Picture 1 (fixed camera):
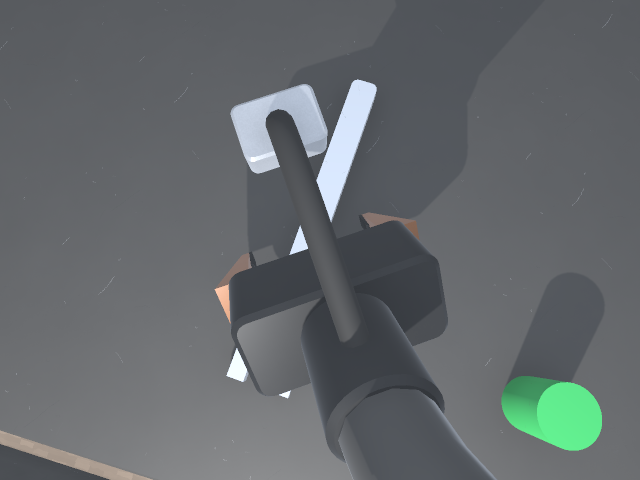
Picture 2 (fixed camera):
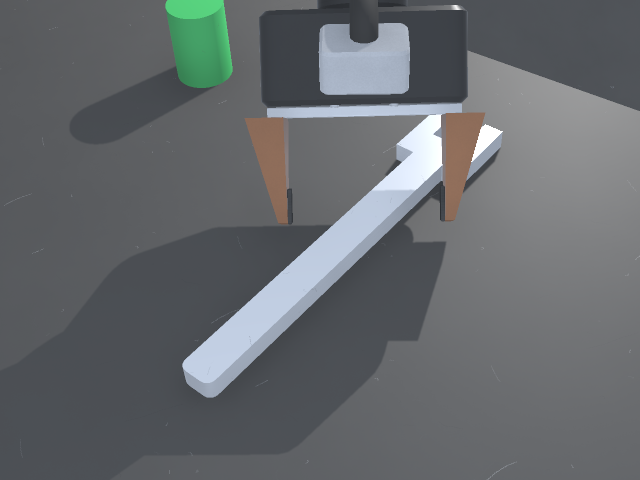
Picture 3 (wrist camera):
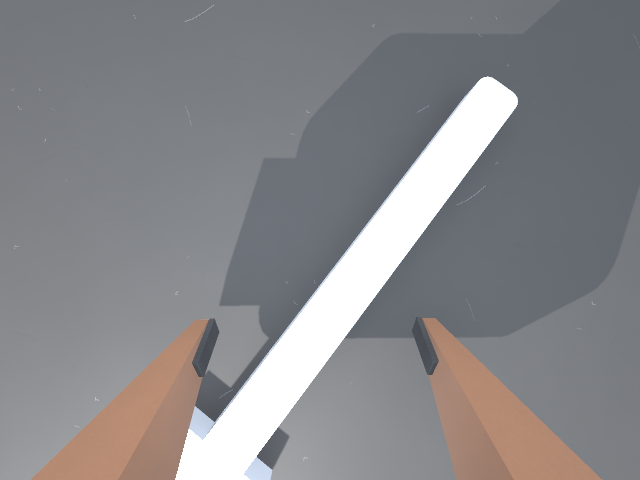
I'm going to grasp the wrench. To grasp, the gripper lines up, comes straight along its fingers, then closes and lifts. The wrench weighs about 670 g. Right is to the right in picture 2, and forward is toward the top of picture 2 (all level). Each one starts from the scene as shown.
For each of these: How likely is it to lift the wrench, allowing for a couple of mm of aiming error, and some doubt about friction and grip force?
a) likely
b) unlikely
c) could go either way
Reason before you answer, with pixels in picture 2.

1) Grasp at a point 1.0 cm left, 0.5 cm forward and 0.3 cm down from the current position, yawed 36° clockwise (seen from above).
Open fingertips: (291, 193) and (410, 251)
Their height above the table: 0.8 cm
Way in: clear.
The fingers overlap it by 1.1 cm from their tips.
Width at the pads: 2.2 cm
Once gripped, the pads press on it head-on.
Weight: about 670 g
Center of mass: (361, 227)
The pads can hold that.
Answer: a

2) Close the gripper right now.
Open fingertips: (292, 223) and (440, 220)
Their height above the table: 1.1 cm
Way in: clear.
The fingers overlap it by 0.7 cm from their tips.
They meet a corner or a slope.
That's too steep for friction to hold.
Answer: b
